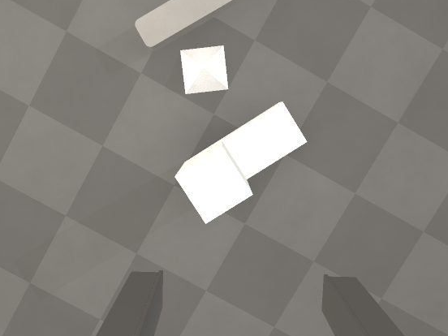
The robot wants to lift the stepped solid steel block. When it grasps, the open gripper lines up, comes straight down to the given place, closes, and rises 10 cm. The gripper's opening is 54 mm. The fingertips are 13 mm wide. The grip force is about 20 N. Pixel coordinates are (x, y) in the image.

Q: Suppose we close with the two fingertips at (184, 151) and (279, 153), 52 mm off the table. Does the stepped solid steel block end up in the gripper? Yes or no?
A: No
